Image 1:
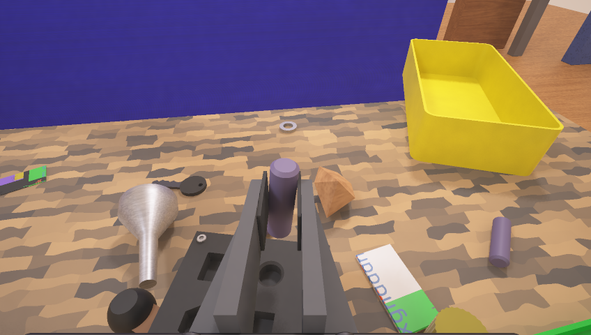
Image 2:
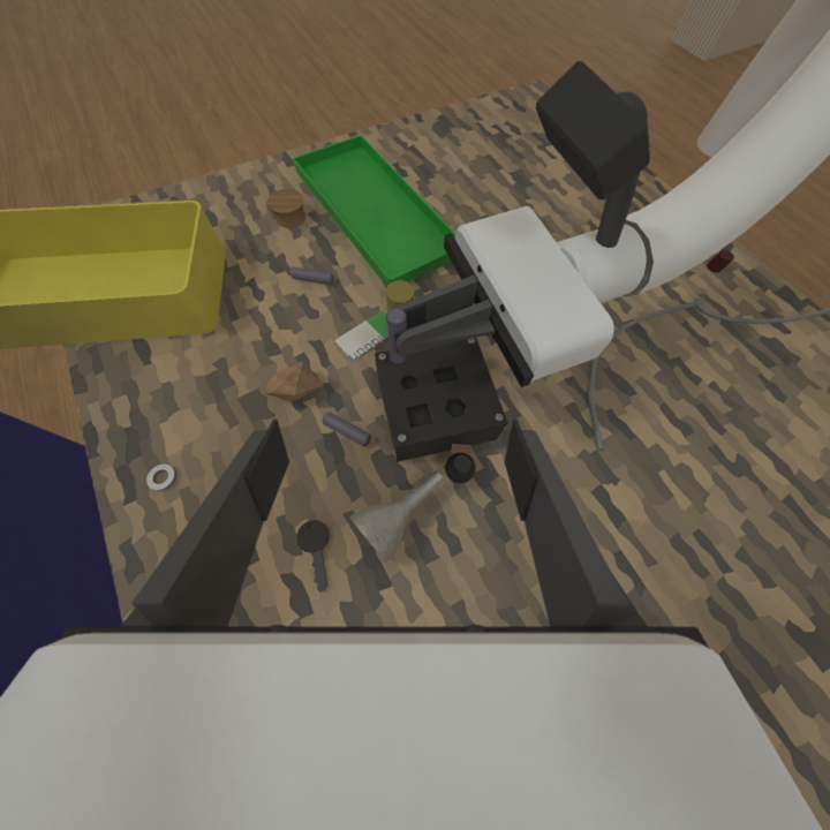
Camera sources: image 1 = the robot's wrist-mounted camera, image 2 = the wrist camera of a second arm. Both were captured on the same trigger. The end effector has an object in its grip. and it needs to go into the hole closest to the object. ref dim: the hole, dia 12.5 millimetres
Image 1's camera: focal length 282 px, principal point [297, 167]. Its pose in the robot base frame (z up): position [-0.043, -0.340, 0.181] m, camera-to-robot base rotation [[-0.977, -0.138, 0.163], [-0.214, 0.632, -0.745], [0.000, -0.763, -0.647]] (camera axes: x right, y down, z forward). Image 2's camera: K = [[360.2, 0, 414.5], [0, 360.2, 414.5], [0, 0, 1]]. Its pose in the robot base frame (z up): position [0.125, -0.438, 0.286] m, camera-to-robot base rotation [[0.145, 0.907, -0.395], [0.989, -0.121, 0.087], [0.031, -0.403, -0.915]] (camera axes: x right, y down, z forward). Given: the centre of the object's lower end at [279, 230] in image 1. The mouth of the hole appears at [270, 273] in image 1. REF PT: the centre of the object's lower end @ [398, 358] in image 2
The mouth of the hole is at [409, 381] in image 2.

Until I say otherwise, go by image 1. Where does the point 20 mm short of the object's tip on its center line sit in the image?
[281, 203]
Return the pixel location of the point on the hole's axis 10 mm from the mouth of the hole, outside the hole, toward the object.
[268, 263]
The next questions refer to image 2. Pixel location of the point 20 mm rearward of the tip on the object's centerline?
[397, 339]
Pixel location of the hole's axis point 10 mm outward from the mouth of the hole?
[409, 375]
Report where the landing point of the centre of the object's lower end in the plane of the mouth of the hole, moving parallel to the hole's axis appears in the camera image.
[398, 378]
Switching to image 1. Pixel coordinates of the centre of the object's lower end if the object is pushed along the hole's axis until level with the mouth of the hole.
[281, 261]
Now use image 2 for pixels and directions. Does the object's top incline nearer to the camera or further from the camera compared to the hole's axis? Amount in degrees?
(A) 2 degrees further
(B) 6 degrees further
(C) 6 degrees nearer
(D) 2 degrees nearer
B
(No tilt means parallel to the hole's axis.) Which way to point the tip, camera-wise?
Away from the camera.
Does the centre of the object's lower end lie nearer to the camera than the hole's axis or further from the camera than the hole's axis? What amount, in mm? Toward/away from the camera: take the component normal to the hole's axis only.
2.9 mm further
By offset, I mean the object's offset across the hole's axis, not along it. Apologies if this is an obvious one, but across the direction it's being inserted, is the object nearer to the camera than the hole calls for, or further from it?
further
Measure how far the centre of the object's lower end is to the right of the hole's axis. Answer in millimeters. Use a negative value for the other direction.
-8.5
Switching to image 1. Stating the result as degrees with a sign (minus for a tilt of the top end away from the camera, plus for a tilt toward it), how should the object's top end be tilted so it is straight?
-2°
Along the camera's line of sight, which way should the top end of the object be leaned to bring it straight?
Away from the camera
